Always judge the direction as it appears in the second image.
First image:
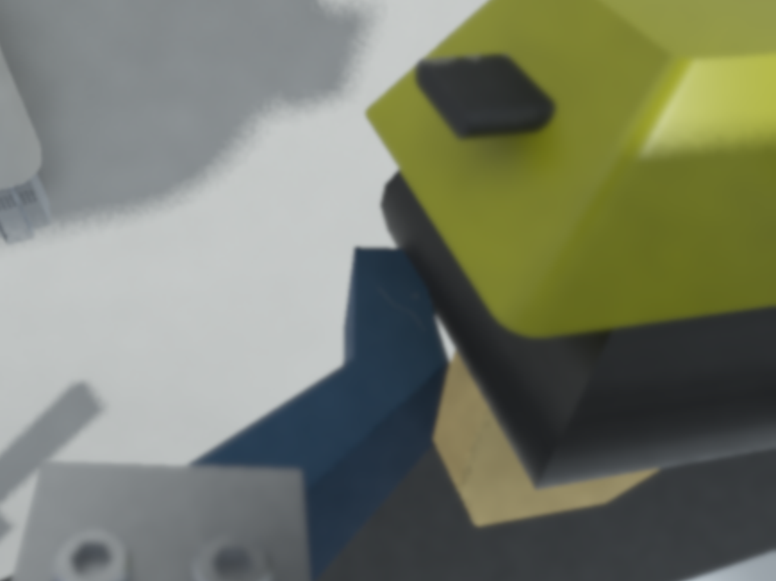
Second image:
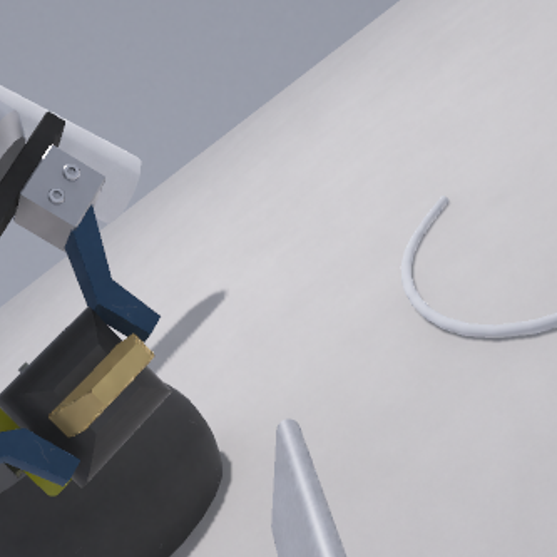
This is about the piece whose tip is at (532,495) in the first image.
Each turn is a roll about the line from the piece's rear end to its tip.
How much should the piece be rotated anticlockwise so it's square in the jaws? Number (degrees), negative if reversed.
+13.5
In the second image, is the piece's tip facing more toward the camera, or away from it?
toward
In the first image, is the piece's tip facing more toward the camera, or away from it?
away
